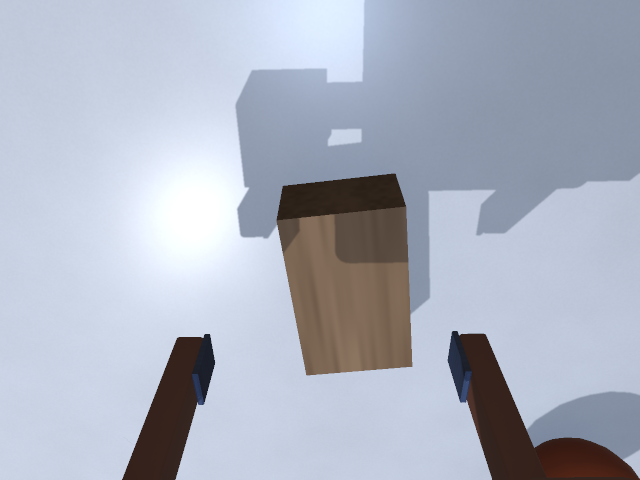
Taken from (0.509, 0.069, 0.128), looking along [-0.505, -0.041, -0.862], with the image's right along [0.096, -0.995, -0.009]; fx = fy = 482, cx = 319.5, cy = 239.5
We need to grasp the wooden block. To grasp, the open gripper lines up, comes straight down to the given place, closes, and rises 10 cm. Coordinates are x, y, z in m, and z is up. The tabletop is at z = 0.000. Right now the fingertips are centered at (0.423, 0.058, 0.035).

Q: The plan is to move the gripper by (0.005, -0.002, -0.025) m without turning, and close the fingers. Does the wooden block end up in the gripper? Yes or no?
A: Yes
